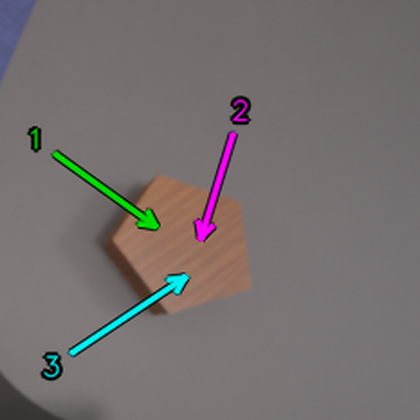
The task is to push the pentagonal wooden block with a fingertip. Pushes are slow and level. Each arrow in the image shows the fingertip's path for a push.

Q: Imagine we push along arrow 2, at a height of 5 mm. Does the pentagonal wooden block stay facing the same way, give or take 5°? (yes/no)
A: no
